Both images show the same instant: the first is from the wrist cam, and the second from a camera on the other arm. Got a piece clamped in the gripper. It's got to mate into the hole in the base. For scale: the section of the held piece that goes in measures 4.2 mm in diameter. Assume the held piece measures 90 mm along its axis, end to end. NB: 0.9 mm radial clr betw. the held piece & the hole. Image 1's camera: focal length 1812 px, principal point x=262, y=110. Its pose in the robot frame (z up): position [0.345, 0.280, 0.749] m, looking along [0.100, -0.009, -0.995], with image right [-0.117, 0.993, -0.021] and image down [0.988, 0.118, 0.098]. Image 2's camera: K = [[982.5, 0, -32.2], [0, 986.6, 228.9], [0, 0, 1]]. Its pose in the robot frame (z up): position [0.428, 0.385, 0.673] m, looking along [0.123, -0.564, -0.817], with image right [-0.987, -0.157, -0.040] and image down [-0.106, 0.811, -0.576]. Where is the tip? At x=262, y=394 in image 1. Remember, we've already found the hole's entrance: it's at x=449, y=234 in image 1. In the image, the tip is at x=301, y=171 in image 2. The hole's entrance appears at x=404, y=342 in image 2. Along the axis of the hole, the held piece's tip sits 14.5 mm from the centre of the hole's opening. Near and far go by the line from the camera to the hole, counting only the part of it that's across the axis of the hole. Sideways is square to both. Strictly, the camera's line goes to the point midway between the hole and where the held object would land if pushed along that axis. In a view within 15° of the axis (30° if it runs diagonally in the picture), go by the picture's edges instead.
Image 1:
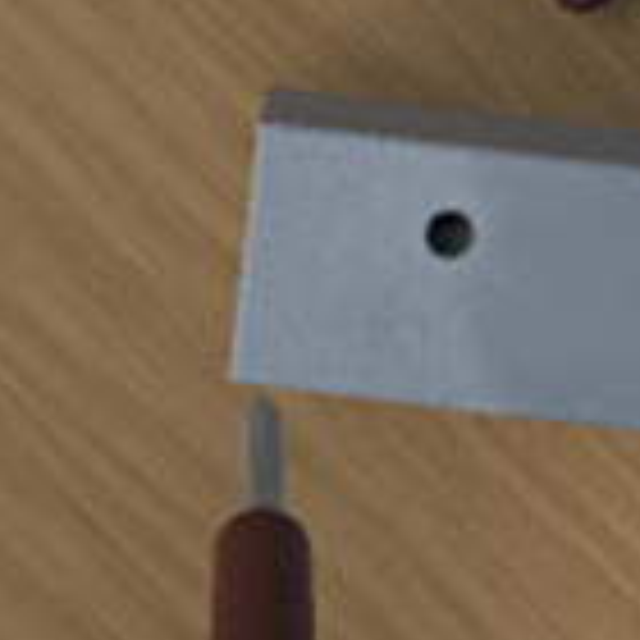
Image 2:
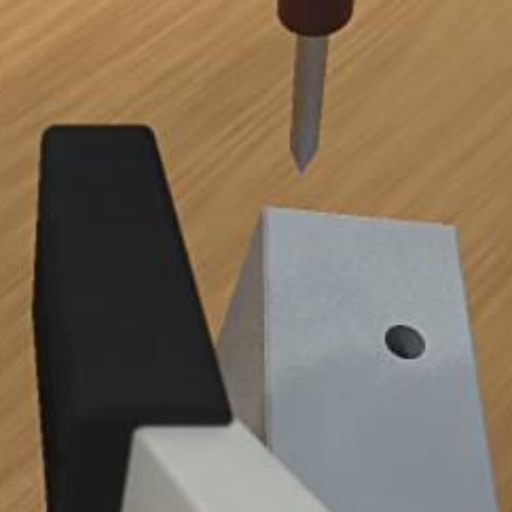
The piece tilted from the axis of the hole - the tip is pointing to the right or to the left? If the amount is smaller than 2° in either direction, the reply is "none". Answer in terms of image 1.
none

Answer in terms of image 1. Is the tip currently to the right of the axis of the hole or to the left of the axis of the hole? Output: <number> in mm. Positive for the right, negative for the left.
-21.9

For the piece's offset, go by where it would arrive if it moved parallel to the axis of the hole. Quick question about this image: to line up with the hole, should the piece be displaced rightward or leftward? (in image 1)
It should be displaced rightward.

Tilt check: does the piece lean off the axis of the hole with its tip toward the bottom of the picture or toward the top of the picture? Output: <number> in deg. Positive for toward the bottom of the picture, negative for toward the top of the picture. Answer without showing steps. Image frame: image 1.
-10.6

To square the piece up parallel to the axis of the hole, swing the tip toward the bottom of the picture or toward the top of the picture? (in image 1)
Down

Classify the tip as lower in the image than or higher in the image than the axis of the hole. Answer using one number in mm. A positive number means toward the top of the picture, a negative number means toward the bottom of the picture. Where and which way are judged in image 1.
-15.7

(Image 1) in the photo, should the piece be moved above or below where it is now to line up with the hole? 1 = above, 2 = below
1
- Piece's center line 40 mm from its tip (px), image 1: x=262, y=584
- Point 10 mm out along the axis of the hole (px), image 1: x=457, y=249
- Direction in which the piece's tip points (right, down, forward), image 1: [0.00, -0.28, 0.96]
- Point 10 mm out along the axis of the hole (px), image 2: x=426, y=308
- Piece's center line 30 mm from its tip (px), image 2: x=312, y=34
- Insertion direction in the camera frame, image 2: [0.04, 0.58, 0.82]
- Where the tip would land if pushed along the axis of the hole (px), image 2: x=281, y=225
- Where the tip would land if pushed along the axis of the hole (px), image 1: x=265, y=363

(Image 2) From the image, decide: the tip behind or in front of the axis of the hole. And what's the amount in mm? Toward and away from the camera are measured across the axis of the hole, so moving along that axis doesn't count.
Behind, 10.9 mm

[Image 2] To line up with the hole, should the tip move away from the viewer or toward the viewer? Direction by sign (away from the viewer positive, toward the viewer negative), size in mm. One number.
-10.9
